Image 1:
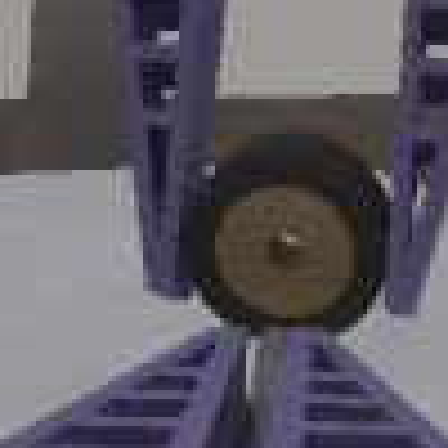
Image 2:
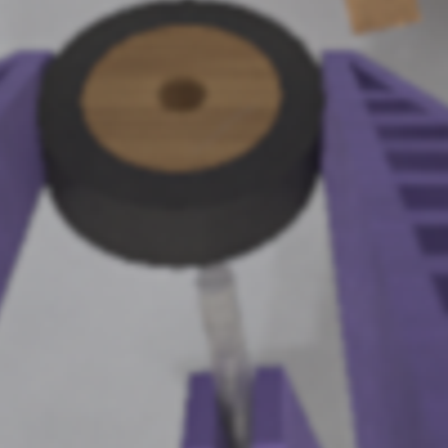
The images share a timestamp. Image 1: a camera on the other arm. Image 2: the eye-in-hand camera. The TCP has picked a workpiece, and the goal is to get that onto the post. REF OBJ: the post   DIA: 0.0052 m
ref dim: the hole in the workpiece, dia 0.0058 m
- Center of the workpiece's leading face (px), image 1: (284, 252)
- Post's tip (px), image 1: (276, 344)
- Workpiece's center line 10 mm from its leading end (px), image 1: (294, 229)
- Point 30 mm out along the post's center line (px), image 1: (285, 274)
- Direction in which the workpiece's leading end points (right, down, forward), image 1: [-0.11, 0.30, -0.95]
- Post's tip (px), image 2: (214, 278)
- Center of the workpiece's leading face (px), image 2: (184, 158)
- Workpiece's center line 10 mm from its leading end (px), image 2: (182, 99)
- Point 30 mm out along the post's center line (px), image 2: (183, 107)
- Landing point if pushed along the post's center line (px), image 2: (212, 308)
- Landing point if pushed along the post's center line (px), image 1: (275, 311)
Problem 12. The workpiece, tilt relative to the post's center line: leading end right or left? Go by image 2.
Left
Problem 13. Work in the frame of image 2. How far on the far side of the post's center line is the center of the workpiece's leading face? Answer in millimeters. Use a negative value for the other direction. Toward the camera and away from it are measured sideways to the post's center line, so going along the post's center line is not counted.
-4.7
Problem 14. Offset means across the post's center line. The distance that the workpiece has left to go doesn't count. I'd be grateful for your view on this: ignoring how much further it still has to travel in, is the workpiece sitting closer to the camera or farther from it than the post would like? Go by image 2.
closer
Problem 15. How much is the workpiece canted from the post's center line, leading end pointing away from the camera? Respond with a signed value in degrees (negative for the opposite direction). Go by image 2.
6.0
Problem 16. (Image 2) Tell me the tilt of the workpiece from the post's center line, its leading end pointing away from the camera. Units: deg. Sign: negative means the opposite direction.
6.0
